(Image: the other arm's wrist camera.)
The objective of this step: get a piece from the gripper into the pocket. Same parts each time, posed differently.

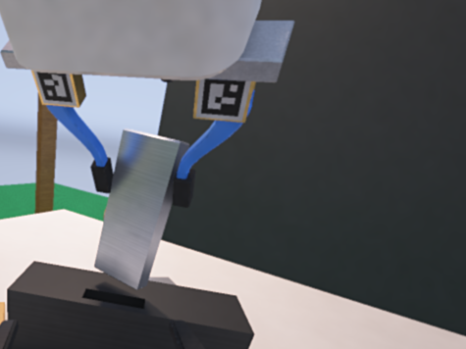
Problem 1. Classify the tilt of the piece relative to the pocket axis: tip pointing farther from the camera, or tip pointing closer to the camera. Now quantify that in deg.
0°
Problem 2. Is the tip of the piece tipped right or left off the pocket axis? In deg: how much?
Left, 5°
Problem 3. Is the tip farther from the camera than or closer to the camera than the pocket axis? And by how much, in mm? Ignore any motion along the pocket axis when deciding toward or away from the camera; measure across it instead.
Farther, 11.2 mm
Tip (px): [119, 277]
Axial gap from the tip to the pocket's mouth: 7.8 mm

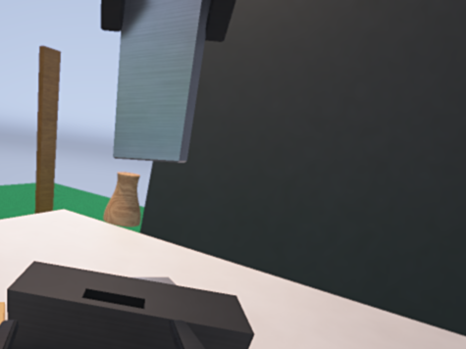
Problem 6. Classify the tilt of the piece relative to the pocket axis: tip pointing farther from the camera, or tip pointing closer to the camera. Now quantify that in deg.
Closer, 3°
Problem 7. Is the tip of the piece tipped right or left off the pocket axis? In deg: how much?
Right, 4°
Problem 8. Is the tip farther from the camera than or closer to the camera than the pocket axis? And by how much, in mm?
Closer, 0.8 mm
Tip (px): [148, 160]
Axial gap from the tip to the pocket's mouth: 68.8 mm

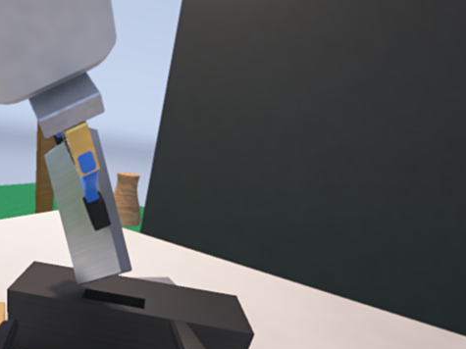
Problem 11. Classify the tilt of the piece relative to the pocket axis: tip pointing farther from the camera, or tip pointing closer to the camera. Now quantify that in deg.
Closer, 25°
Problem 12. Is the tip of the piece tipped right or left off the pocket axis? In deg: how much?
Right, 23°
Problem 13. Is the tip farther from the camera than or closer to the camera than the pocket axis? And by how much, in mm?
Closer, 1.3 mm
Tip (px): [104, 278]
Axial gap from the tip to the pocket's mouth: 11.1 mm

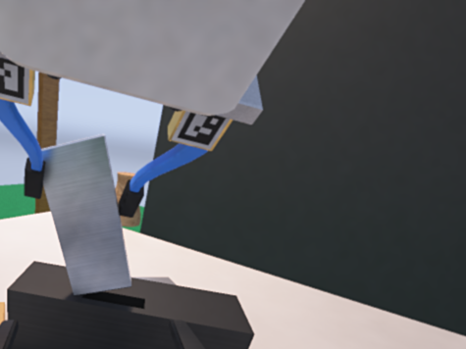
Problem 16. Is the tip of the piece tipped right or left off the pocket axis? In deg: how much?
Right, 19°
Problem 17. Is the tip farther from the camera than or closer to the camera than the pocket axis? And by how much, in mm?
Farther, 0.4 mm
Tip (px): [103, 288]
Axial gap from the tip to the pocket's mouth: 4.9 mm

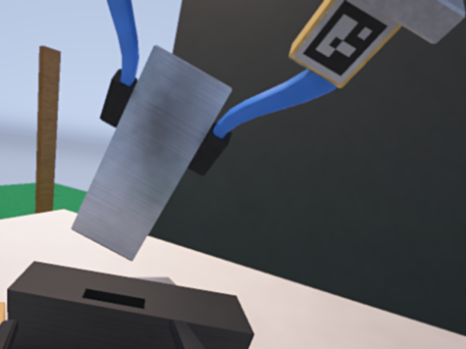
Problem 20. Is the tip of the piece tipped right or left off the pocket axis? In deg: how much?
Left, 19°
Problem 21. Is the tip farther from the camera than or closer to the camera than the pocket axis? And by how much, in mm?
Closer, 14.3 mm
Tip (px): [102, 243]
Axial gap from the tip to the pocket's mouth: 33.9 mm

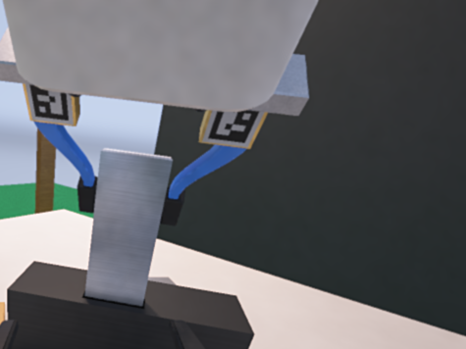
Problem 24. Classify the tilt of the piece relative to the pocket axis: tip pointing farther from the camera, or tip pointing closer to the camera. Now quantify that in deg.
0°
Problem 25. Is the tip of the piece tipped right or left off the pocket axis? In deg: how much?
0°
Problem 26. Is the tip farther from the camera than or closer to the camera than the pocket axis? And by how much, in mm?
0.0 mm
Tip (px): [114, 298]
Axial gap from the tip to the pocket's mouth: 0.2 mm

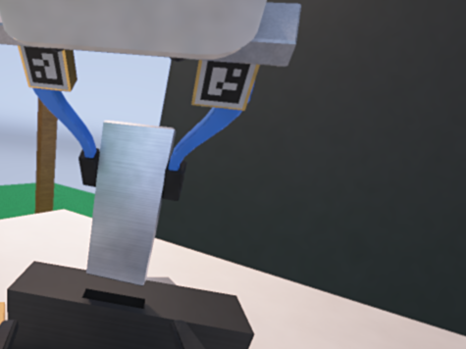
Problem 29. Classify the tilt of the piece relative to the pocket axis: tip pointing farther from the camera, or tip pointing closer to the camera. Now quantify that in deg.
Closer, 3°
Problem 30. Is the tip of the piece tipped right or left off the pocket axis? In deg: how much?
0°
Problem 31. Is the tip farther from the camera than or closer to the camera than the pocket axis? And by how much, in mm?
Farther, 2.5 mm
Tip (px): [116, 277]
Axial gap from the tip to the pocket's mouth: 11.0 mm
